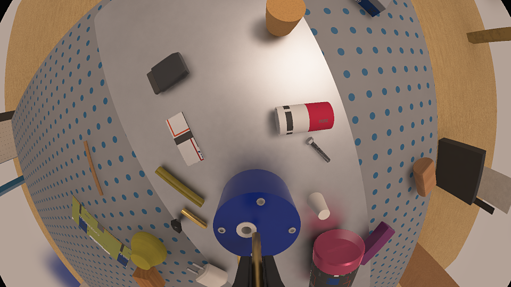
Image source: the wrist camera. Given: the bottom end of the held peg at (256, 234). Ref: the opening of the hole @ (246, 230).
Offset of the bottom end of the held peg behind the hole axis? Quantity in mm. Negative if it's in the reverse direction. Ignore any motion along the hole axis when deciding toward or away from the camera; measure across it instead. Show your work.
Tip at (256, 234), hole at (246, 230)
Gap along the axis ≈ 7.5 mm
Pushed straight in, it lands at (255, 228)
Its miss has a component of 1.7 px toward the viewer
Scale that way ≈ 0.88 px/mm
Offset = 1.7 / 0.88 = 1.9 mm
So: -1.9
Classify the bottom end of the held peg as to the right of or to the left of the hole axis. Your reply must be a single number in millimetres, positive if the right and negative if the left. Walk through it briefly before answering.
Tip at (256, 234), hole at (246, 230)
Gap along the axis ≈ 7.5 mm
Pushed straight in, it lands at (255, 228)
Its miss has a component of 9.5 px to the right
Scale that way ≈ 1.19 px/mm
Offset = 9.5 / 1.19 = 8.0 mm
So: 8.0
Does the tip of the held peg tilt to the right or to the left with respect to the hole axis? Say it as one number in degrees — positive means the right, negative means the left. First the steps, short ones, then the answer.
Tip at (256, 234)
30 mm back along its center line: (257, 262)
If it were straight, that would be at (257, 262)
The difference has a component of 0.0 px to the left
At about 1.49 px/mm, that's 0.0 / 1.49 = 0.0 mm
Its back end leans asin(0.0 / 30) = 0° that way
So: 0
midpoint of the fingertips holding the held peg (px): (257, 263)
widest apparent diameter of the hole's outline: 10 px
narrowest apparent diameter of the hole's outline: 8 px
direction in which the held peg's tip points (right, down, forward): [-0.02, -0.24, 0.97]
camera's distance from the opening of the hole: 15.6 cm
